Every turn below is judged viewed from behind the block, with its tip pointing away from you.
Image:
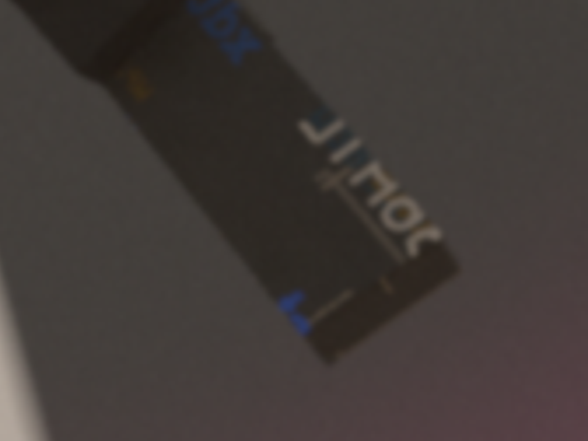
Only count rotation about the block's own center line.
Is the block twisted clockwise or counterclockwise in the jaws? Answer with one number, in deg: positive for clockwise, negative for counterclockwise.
-16.0
